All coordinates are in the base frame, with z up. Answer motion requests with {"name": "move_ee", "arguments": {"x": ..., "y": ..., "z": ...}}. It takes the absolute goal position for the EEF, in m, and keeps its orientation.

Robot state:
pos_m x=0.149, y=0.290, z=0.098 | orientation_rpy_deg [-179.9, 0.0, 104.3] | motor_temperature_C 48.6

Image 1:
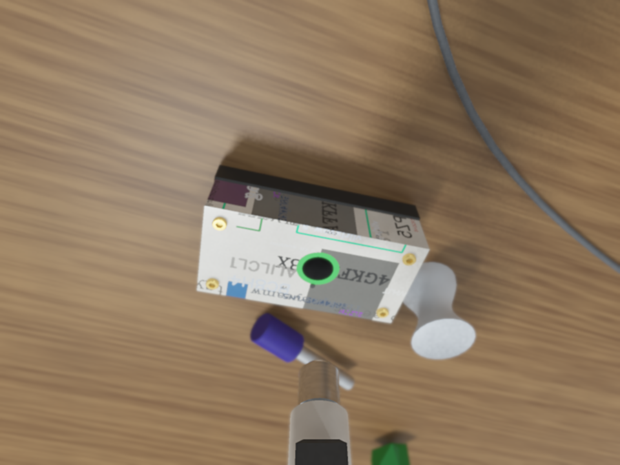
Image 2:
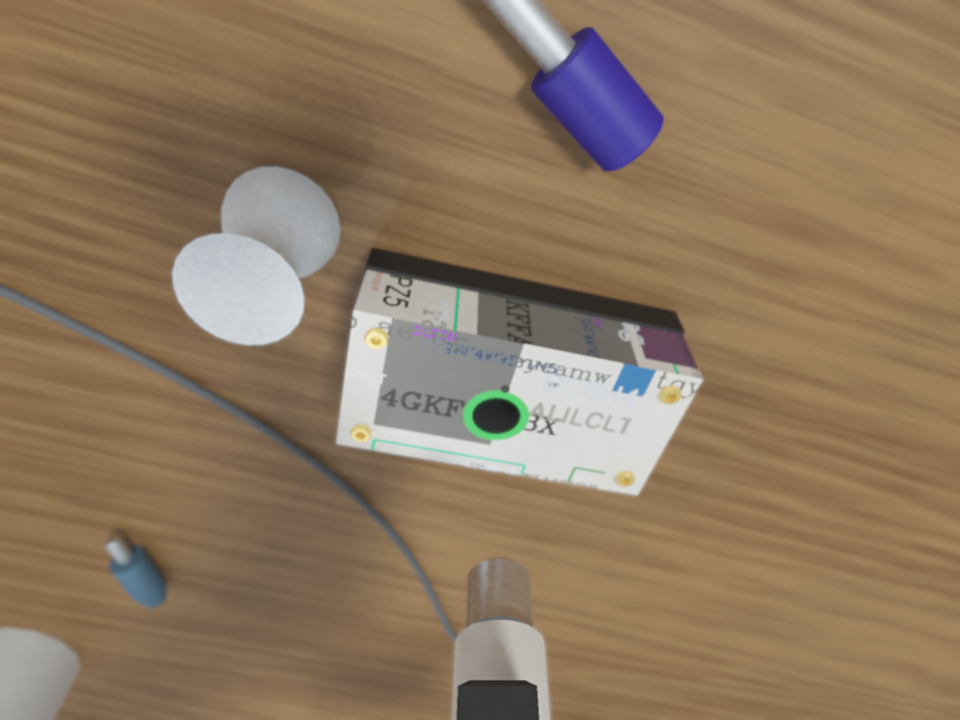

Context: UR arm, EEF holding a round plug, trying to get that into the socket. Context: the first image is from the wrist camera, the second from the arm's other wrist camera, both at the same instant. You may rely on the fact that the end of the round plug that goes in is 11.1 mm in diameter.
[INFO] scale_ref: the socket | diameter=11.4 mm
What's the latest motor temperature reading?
48.6 C
